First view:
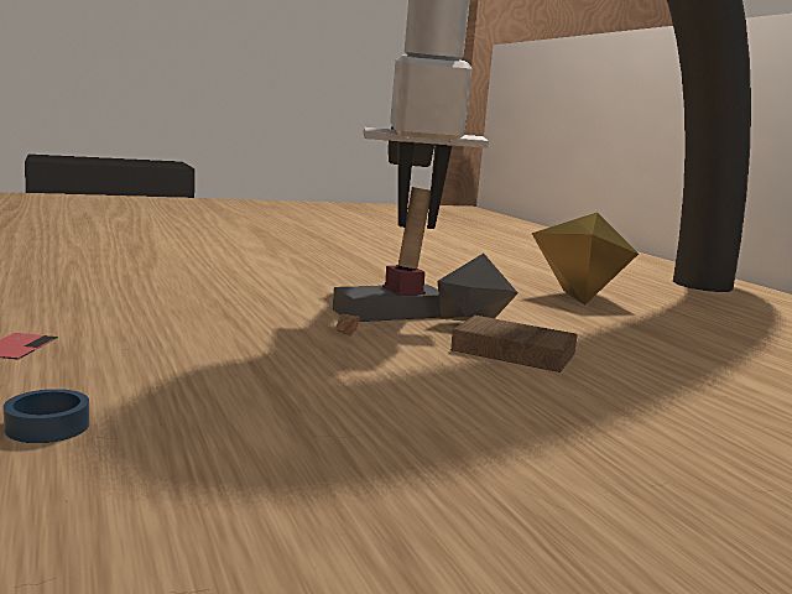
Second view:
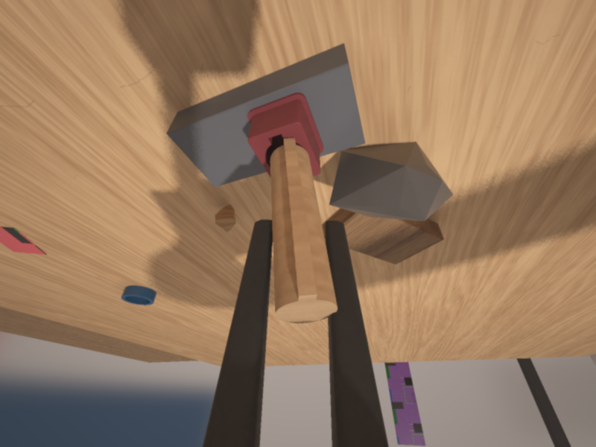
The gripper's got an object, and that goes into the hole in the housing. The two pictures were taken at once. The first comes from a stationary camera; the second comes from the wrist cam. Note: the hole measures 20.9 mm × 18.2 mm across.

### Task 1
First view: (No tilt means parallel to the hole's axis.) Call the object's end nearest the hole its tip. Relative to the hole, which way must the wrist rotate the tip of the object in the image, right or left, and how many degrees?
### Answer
Right, 5 degrees
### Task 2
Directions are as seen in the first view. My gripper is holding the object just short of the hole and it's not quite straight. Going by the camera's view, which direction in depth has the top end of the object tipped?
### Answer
Away from the camera
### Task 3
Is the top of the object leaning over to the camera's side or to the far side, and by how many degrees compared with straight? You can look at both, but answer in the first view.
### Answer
To the far side, 4 degrees.
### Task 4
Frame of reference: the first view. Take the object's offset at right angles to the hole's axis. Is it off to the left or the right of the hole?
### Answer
right
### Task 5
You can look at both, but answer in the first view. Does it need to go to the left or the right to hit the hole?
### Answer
left
